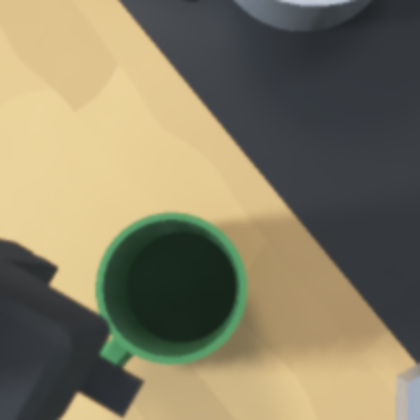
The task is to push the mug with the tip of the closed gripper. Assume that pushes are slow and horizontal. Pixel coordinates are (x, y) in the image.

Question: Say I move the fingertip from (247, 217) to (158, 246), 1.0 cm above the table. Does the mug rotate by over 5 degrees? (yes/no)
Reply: yes
